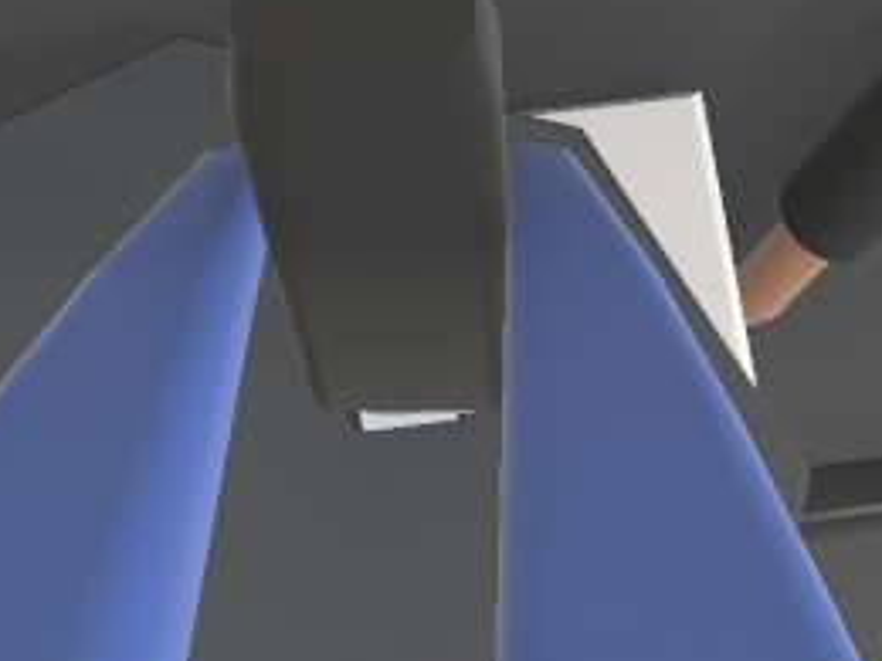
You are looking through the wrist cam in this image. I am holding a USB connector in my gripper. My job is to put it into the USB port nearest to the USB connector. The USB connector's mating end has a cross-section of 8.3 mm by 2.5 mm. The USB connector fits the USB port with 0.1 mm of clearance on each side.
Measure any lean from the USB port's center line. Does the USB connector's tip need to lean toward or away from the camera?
It needs to lean away from the camera.
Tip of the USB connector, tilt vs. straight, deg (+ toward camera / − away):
3.1°
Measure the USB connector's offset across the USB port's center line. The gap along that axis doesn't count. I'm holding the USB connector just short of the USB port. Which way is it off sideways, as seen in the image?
Right.
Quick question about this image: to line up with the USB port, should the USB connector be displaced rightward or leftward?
It should be displaced leftward.
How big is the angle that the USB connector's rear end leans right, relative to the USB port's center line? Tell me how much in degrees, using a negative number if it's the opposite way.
-0.5
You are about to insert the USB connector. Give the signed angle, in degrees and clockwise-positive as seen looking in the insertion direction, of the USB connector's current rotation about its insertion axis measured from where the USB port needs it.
+7.5°
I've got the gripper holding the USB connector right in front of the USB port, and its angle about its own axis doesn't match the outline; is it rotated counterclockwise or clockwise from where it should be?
It's rotated 7.5° clockwise from where it should be.
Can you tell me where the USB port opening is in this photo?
[408, 406]
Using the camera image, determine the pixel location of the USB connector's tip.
[419, 398]
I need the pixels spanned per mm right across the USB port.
14.8
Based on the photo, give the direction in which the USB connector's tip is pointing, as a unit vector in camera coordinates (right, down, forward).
[0.00, 0.41, 0.91]
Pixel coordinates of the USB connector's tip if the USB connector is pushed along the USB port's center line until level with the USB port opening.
[420, 404]
